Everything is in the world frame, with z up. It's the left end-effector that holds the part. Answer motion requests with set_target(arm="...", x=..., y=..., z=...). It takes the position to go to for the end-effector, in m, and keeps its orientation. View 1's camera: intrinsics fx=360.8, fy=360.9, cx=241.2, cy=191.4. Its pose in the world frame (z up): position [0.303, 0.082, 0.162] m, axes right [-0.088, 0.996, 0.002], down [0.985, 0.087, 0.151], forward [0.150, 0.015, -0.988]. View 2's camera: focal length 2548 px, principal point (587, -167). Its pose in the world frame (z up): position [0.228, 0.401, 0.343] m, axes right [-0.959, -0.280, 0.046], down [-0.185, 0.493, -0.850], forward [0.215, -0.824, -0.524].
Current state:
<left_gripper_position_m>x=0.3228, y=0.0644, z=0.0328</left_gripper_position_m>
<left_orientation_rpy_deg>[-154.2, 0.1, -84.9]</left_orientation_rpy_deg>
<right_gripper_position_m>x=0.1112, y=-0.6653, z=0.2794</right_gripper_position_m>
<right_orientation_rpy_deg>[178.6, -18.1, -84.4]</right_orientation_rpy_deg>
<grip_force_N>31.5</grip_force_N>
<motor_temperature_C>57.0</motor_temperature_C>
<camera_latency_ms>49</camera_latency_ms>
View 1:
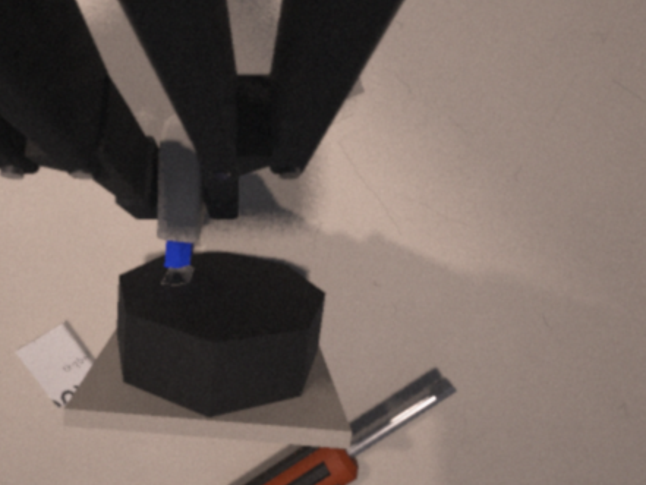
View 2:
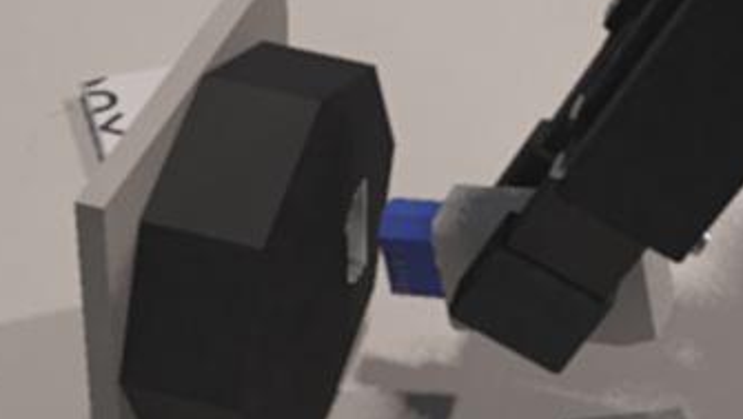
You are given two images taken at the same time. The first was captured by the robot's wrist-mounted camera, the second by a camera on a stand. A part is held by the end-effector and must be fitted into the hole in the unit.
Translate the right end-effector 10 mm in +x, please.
set_target(arm="right", x=0.1212, y=-0.6653, z=0.2794)

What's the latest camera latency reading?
49 ms
